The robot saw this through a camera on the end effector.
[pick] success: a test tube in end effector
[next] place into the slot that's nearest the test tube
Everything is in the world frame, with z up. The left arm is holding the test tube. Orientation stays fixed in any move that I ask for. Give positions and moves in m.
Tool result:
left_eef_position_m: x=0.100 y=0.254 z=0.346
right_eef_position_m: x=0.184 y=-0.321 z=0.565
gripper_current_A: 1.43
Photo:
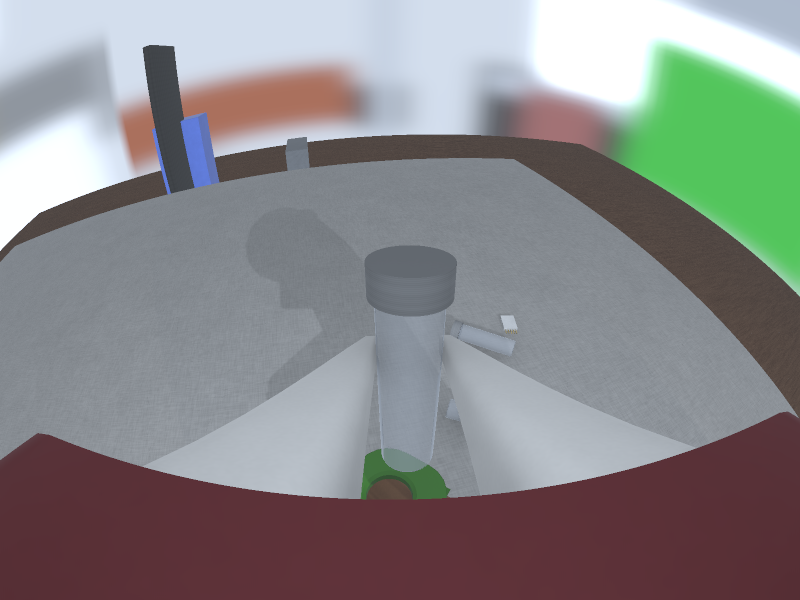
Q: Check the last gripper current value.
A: 1.43 A
